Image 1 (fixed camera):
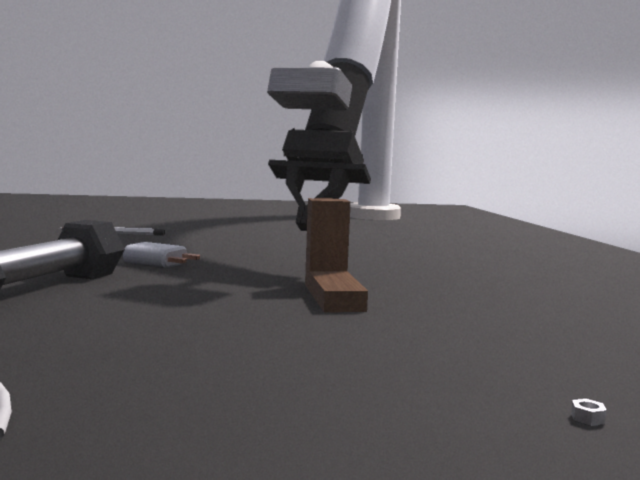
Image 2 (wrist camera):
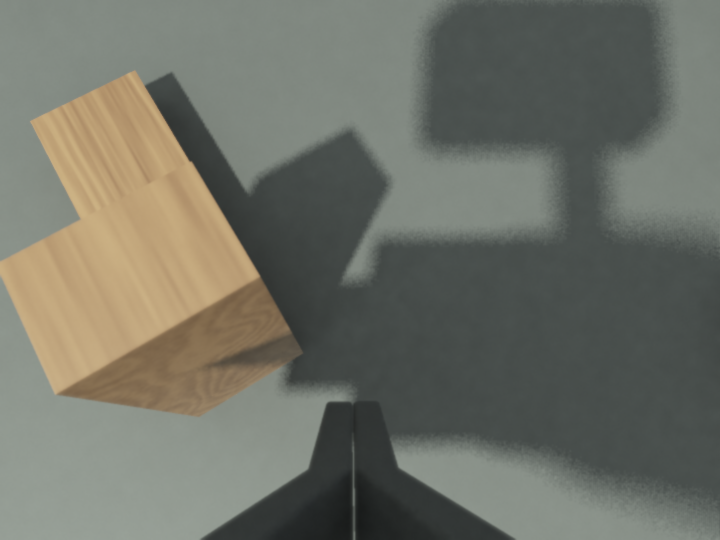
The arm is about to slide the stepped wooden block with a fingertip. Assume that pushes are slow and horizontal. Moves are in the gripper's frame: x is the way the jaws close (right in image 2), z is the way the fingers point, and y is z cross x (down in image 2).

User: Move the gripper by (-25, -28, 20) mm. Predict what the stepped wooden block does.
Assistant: It slides, and turns counterclockwise by about 15° (seen from above).
